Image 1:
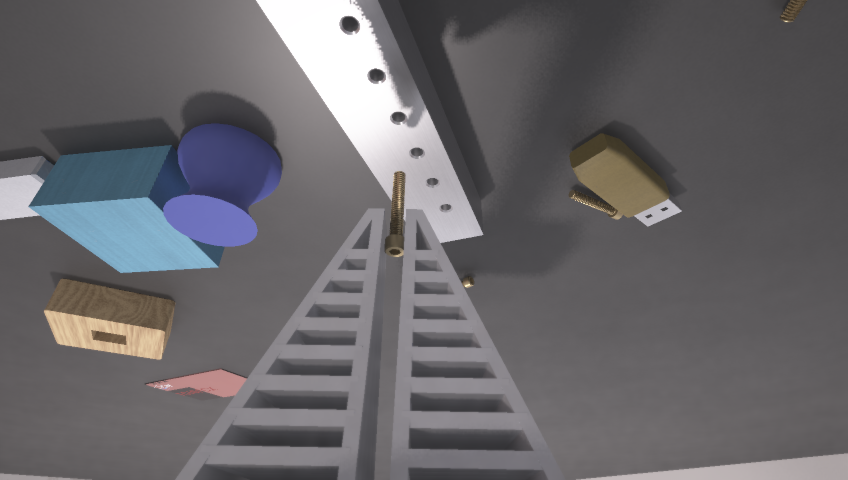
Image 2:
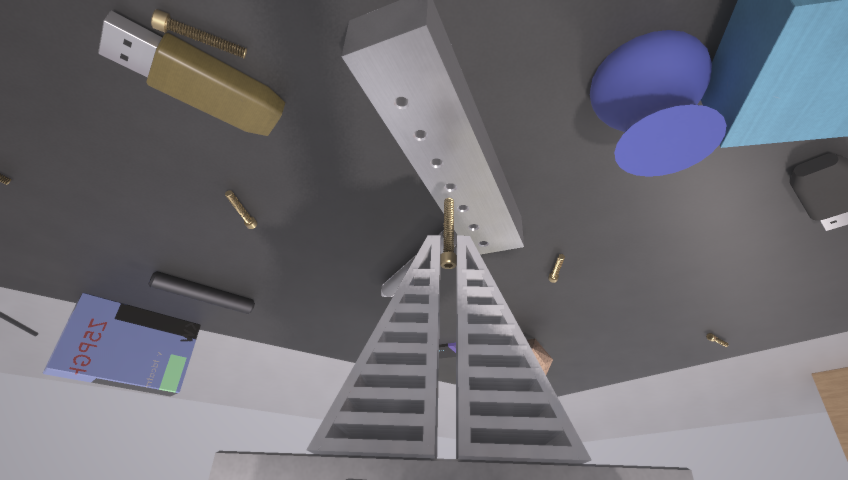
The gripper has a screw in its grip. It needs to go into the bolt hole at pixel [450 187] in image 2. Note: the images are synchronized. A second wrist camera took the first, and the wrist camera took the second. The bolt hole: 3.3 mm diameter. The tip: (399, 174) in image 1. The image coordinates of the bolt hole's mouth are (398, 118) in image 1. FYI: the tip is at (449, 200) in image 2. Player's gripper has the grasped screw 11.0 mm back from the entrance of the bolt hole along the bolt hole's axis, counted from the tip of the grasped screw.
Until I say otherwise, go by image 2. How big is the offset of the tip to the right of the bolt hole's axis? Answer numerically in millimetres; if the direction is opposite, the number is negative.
-0.5

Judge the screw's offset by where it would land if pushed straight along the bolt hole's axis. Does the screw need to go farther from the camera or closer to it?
Farther from the camera, by 7.7 mm.

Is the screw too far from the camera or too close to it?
Too close to the camera, by 7.7 mm.
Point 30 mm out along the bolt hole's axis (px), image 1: (391, 219)
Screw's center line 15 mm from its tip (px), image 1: (396, 225)
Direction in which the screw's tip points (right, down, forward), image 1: [0.02, -0.83, 0.55]
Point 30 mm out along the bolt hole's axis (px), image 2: (450, 269)
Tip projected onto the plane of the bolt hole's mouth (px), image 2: (449, 171)
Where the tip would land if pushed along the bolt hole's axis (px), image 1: (401, 141)
